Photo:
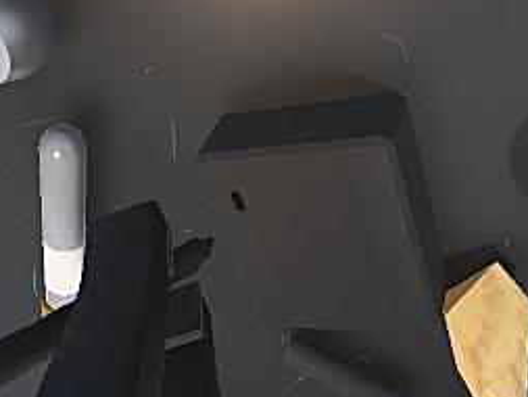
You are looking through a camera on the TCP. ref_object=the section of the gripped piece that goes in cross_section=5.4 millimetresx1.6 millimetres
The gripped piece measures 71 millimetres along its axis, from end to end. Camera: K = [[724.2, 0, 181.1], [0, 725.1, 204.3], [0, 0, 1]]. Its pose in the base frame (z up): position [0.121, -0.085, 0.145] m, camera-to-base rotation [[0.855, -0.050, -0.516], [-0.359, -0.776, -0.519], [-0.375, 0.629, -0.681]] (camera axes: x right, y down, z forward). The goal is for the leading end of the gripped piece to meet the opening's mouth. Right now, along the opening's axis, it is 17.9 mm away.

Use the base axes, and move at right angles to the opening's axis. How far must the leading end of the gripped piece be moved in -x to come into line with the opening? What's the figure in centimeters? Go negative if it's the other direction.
-0.04
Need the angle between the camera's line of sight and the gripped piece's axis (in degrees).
36 degrees
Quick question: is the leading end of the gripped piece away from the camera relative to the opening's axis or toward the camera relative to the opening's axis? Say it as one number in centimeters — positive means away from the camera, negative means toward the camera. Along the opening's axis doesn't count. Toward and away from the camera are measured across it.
-0.08
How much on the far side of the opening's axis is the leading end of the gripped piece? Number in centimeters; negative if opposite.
-0.08
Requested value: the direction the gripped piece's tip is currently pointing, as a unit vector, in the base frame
[0.05, -0.43, -0.90]
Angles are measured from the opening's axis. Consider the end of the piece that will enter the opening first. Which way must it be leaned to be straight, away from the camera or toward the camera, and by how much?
Toward the camera, 18°
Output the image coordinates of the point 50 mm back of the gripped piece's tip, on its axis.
[60, 330]
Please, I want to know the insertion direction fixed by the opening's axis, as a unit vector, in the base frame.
[0.00, 0.00, -1.00]
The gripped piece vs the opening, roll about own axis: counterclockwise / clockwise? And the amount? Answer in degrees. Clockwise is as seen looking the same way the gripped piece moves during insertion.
Unclear from this view: probably between 41 degrees clockwise and 9 degrees clockwise. I'd look again from closer, or from another side.
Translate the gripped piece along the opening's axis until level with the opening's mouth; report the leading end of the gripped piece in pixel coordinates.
[234, 197]
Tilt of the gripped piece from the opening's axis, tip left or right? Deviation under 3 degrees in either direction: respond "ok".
right
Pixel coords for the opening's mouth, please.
[237, 202]
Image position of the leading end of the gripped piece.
[209, 247]
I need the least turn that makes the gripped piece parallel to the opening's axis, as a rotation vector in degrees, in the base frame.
[25, 3, 0]
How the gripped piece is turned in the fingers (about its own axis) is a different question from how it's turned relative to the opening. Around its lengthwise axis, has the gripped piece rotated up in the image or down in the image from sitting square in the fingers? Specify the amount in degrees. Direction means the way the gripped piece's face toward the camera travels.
Hard to tell from this view: probably between 4 degrees down and 35 degrees down. A closer look or another angle would help.
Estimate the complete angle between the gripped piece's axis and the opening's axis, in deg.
26 degrees
